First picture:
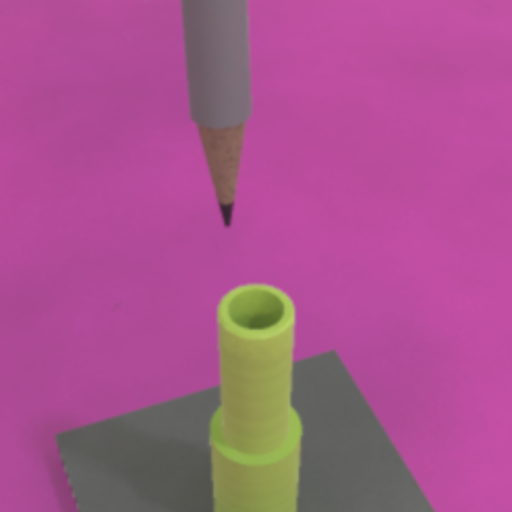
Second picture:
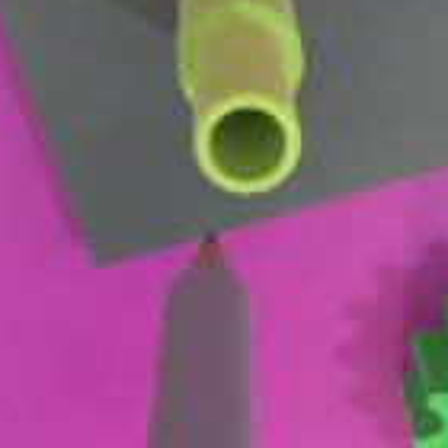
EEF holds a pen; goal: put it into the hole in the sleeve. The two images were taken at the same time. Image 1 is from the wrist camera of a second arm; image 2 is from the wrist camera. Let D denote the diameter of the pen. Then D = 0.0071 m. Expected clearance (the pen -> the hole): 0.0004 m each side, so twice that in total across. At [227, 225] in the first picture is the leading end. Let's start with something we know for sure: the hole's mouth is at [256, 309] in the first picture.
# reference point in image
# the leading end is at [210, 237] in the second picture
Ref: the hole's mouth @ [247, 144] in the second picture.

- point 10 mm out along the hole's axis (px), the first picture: [256, 255]
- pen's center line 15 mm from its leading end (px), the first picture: [221, 121]
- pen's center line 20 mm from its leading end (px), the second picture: [206, 325]
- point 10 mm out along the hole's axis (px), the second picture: [250, 181]
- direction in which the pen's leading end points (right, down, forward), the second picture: [0.04, -0.39, 0.92]
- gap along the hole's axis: 17.5 mm
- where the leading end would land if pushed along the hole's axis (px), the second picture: [209, 167]
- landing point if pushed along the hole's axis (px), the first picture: [230, 323]
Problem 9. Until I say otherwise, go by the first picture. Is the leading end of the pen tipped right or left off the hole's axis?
right
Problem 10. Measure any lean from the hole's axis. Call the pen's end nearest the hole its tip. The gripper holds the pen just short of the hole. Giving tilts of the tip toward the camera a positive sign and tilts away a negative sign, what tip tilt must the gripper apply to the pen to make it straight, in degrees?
-4°
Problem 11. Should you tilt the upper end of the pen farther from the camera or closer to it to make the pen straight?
closer
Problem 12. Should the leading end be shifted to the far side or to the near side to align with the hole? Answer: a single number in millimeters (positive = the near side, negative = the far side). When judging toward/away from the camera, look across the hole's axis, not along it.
-2.7
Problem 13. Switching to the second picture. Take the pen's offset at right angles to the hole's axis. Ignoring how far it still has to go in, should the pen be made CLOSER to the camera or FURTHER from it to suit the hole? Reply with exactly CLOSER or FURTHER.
CLOSER
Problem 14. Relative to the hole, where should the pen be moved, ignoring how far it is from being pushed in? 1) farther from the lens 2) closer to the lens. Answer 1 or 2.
2
